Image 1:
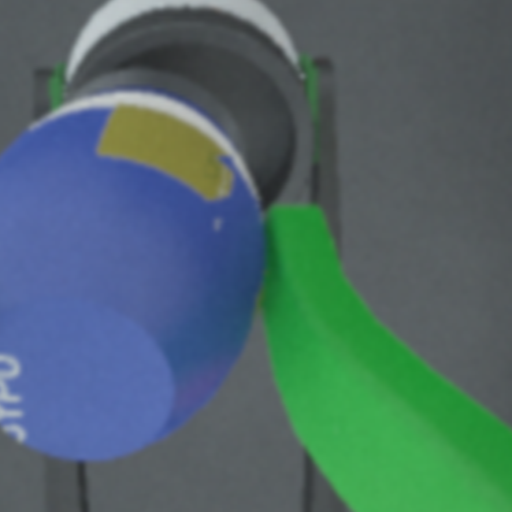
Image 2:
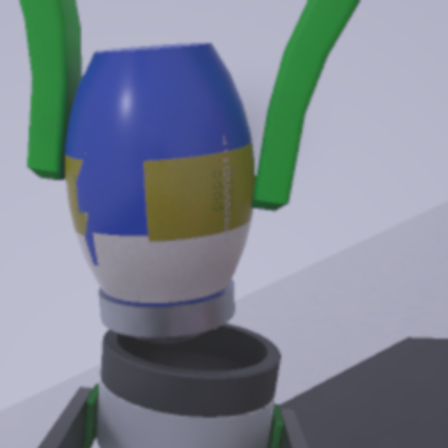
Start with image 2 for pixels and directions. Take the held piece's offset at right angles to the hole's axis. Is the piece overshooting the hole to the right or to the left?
left

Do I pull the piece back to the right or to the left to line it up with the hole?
right

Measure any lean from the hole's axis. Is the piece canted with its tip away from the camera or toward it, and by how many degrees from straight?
Tip away from the camera, 1.7°

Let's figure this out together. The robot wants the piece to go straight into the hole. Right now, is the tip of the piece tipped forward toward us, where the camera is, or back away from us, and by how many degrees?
Back away from us, 1.7 degrees.

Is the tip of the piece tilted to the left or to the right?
The tip is tilted to the right.

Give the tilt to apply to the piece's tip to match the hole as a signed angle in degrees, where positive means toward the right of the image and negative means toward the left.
-8.3°

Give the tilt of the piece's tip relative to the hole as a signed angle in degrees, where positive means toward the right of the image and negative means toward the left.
+8.3°
